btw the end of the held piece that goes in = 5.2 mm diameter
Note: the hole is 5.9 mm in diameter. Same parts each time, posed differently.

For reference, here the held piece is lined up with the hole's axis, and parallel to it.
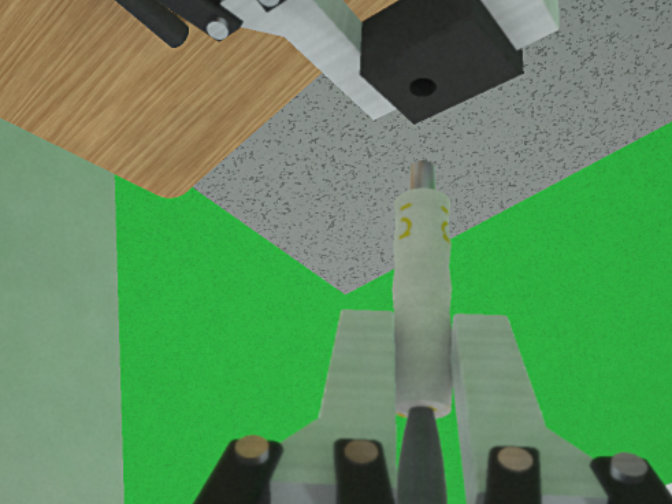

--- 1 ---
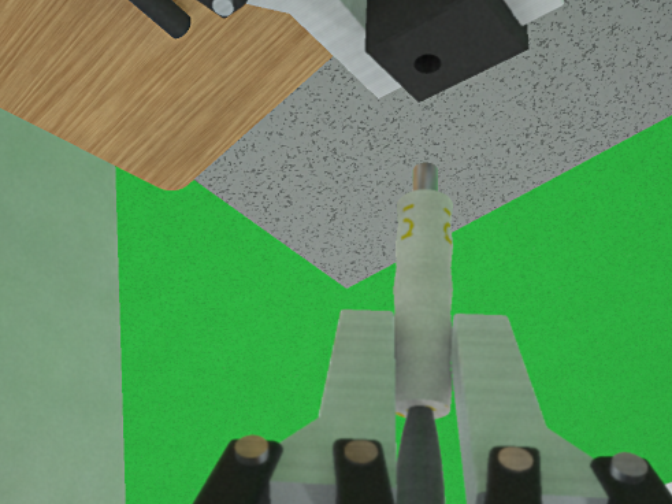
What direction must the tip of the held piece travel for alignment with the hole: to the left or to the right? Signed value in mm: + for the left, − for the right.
-0.4
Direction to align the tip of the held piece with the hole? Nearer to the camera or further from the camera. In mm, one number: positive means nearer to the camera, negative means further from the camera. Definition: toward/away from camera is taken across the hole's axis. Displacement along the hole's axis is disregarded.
2.6
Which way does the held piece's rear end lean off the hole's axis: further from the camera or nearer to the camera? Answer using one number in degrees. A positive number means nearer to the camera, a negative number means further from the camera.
1
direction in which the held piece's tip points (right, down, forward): [0.08, -0.89, 0.44]

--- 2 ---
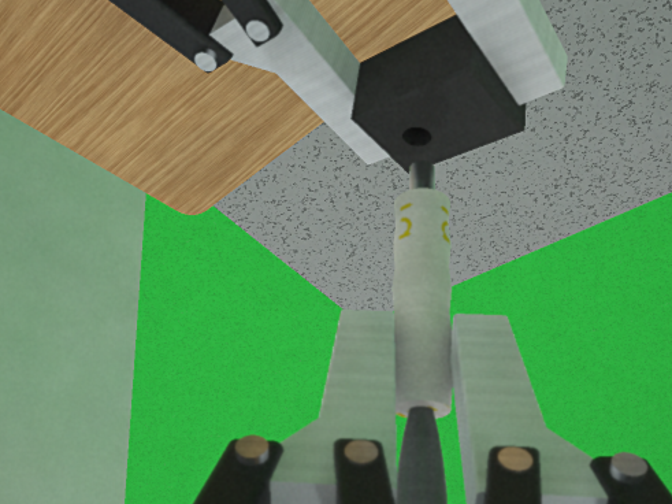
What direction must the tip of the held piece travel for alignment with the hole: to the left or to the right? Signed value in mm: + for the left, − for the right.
1.8
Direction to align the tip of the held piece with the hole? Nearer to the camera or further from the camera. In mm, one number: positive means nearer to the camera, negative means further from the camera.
3.8
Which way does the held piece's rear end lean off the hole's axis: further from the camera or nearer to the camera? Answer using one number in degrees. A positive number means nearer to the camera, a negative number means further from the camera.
-2
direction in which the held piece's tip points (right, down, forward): [0.06, -0.90, 0.43]

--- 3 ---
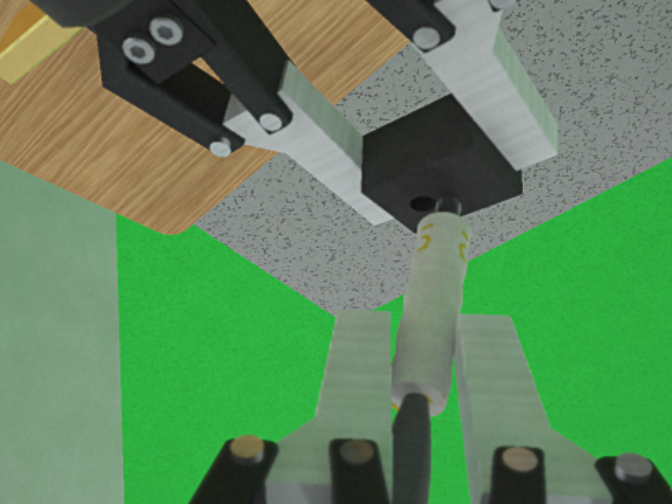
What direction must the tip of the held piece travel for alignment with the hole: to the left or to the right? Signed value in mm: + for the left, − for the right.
5.5
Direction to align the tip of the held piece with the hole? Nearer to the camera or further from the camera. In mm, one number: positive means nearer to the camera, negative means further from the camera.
-1.9
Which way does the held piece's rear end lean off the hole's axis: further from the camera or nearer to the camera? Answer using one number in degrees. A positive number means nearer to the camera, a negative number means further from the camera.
16
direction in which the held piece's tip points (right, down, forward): [0.21, -0.74, 0.64]

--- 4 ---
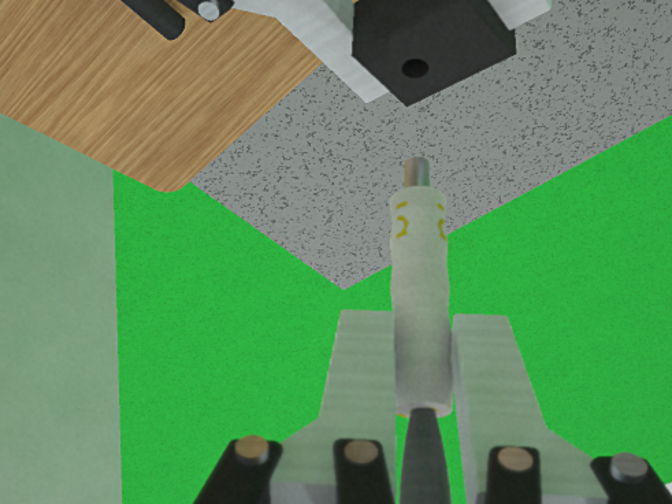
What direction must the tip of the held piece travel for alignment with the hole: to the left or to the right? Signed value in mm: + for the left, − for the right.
0.6
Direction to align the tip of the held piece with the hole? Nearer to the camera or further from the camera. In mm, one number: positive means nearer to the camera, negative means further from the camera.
1.2
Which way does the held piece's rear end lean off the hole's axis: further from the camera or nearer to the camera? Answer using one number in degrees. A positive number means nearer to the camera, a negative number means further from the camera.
-2
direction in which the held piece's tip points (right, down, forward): [0.03, -0.92, 0.40]

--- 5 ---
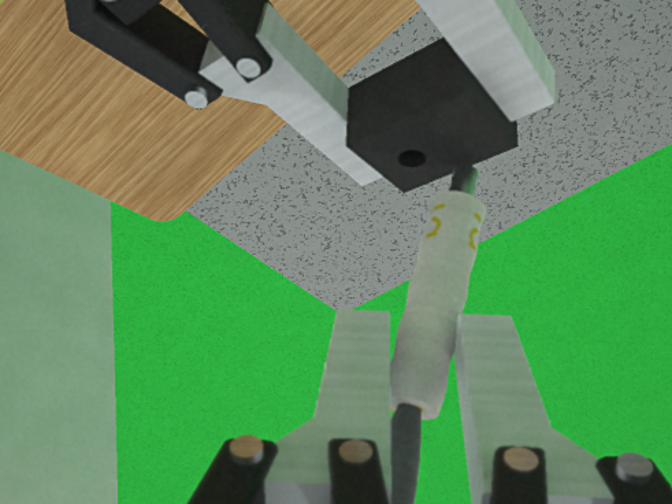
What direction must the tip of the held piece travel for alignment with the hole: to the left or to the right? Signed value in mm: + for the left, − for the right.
11.0
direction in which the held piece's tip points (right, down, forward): [0.27, -0.87, 0.41]
